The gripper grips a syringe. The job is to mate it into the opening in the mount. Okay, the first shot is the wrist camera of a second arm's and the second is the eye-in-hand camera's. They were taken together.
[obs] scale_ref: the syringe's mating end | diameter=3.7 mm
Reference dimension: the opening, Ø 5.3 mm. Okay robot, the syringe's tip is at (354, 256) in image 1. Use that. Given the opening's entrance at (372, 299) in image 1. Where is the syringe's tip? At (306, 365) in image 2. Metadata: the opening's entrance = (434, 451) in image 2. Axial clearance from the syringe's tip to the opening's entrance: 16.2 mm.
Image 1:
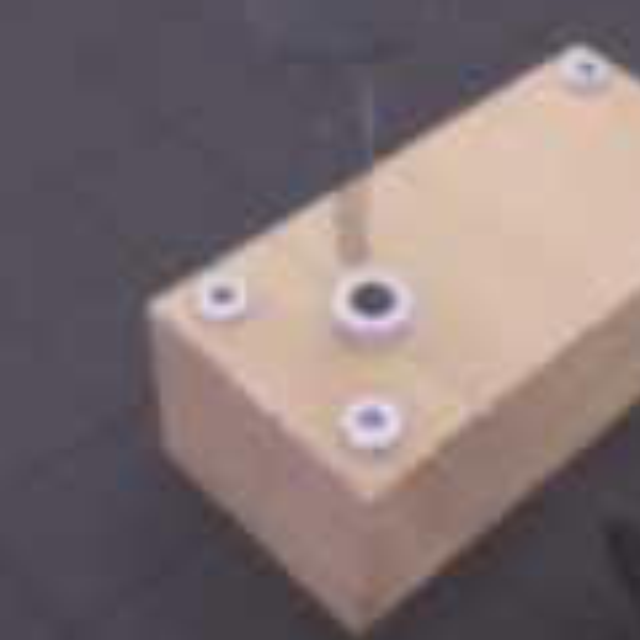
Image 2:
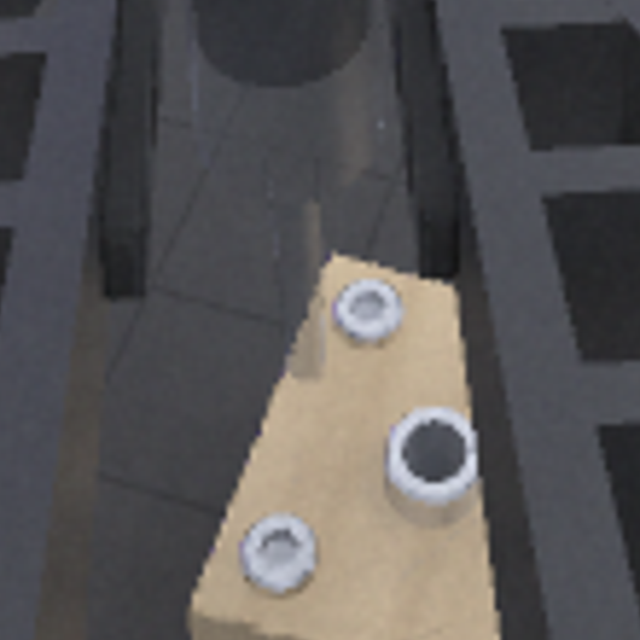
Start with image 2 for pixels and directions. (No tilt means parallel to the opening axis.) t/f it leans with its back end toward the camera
false
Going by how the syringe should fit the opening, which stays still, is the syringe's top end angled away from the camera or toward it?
The top end is angled 4.2 degrees away from the camera.
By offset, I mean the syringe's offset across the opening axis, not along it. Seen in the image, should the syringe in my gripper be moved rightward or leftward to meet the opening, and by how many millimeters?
Rightward, 10.0 mm
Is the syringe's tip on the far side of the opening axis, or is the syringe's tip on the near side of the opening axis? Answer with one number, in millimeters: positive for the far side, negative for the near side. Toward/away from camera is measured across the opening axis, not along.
-2.6
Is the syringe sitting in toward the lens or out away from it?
in
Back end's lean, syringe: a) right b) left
b
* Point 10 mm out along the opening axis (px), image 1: (377, 228)
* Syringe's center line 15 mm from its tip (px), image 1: (347, 119)
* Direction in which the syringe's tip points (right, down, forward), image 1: [0.03, 0.68, 0.74]
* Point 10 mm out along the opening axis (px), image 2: (436, 378)
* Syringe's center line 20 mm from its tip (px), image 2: (293, 179)
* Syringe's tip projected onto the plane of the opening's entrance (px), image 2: (309, 484)
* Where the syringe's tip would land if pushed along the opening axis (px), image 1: (348, 375)
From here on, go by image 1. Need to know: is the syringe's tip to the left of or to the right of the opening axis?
Left
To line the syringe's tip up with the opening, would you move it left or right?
Right
